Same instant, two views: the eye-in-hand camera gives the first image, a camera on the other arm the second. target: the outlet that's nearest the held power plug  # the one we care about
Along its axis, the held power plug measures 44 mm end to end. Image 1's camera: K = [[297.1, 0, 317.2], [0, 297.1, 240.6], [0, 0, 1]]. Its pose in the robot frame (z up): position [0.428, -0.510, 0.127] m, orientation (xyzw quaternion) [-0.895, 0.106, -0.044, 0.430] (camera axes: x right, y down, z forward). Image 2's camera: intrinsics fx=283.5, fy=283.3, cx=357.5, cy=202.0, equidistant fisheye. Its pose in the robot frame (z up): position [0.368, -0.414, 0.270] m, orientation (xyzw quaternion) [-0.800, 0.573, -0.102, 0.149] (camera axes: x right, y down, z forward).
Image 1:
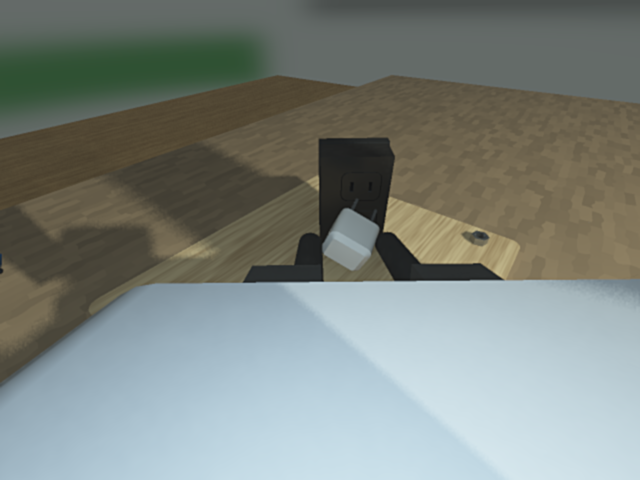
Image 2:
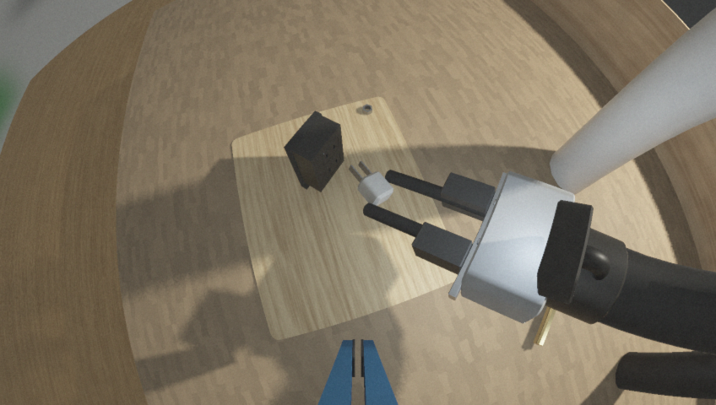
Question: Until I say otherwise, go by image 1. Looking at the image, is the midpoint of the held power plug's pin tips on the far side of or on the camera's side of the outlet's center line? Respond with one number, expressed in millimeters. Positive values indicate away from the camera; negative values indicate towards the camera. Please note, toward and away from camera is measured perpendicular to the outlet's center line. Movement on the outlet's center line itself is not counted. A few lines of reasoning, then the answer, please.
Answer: Image 1: tip at [364, 207], outlet at [361, 187]
Image 2: tip at [354, 164], outlet at [330, 151]
Let g be the gap along the axis, d the offset away from image 1's camera, and s the offset to the right in image 1
s ≈ -0.8 mm
In image 1 it looks 12.3 mm out along the axis: 0.49 g + 0.87 d = 12.3
In image 2 it looks 26.3 mm out along the axis: 0.93 g + 0.35 d + 0.05 s = 26.3
Solving: g = 29.2 mm, d = -2.3 mm
Answer: -2.3
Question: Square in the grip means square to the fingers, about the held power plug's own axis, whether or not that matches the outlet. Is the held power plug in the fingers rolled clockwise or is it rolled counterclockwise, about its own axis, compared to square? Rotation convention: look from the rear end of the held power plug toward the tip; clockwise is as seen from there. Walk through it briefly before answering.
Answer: Across its tip, its midline runs from [354, 201] to [374, 213]
Square in the fingers, that would run from [353, 205] to [376, 209]
So it's rolled about 24° clockwise
Answer: Clockwise
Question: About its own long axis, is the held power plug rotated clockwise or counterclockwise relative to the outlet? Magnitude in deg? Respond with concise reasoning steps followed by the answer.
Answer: Across its tip, its midline runs from [354, 201] to [374, 213]
Matched to the outlet, that would run from [353, 205] to [376, 209]
So it's rolled about 24° clockwise
Answer: Clockwise, 24°
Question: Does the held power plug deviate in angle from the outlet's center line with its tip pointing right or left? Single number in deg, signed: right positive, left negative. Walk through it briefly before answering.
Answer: Tip at [364, 207]
30 mm back along its center line: [351, 237]
If it were straight, that would be at [371, 238]
The difference has a component of 19.8 px left
At about 1.91 px/mm, that's 19.8 / 1.91 = 10.4 mm
Its rear end leans asin(10.4 / 30) = 20° that way, so its tip points right
Answer: 20
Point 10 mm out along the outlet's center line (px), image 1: [362, 194]
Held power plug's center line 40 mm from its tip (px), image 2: [381, 195]
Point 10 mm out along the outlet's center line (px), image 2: [339, 155]
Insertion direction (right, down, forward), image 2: [-0.85, -0.49, 0.19]
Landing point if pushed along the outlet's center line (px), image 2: [329, 151]
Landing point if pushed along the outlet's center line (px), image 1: [359, 184]
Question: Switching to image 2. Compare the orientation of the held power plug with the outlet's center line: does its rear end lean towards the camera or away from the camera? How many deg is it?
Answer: Towards, 7°
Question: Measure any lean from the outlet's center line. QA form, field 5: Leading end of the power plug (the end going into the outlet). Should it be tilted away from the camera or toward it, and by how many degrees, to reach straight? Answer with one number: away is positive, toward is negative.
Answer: -7°
